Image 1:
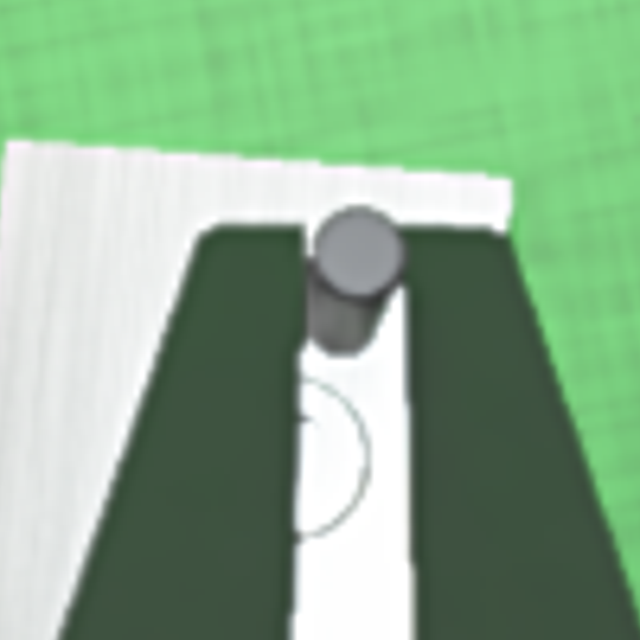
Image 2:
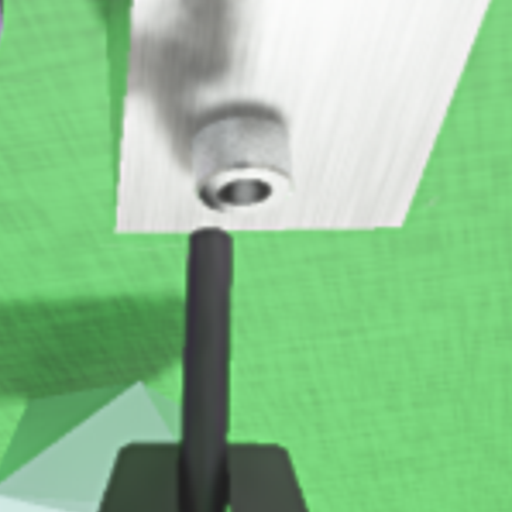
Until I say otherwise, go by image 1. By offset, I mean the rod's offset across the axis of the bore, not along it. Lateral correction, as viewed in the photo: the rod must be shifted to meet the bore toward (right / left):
Left
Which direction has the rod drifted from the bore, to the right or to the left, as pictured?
It has drifted to the right.
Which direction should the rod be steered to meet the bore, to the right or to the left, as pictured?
It should be steered to the left.
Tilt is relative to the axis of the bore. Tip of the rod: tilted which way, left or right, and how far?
5° to the left
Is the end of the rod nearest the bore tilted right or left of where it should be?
left
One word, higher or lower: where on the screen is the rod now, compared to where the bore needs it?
higher
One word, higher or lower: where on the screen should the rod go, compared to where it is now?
lower
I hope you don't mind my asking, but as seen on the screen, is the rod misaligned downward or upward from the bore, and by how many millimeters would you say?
Upward, 7.4 mm
